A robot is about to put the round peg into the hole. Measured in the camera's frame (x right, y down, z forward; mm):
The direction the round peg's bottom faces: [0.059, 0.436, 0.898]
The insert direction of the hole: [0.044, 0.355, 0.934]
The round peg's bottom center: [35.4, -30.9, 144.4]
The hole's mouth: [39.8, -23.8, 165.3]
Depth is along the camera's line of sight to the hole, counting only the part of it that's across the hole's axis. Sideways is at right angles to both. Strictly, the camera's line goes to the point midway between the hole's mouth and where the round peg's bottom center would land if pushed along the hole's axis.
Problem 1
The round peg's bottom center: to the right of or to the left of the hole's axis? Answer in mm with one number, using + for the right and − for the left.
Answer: -3
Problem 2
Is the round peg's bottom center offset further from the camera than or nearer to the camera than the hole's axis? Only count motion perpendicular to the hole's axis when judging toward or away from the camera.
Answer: Nearer
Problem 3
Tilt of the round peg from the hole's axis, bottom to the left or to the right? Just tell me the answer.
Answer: Right
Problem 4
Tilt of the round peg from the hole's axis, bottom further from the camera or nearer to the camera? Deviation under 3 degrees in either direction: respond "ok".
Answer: Nearer
